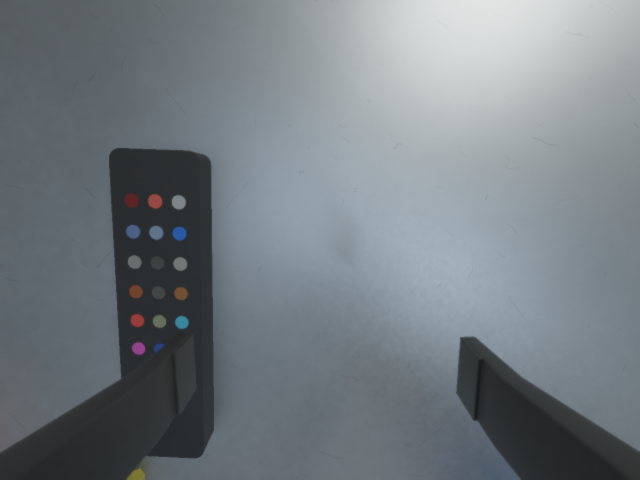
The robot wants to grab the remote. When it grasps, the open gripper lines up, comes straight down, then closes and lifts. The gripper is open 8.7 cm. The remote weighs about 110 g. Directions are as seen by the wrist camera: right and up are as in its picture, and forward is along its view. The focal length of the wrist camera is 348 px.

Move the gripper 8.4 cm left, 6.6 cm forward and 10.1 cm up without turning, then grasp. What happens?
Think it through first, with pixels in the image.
Open fingertips: [80, 124] and [246, 124]
Their height above the table: 0.7 cm
Way in: clear.
Between the pads: nothing. They close 0.3 cm to the side of it.
Answer: The fingers miss it, and close on air.

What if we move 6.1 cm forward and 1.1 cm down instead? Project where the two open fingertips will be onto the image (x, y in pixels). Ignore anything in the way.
[238, 340] and [409, 342]

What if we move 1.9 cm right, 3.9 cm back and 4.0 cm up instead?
[217, 241] and [619, 244]
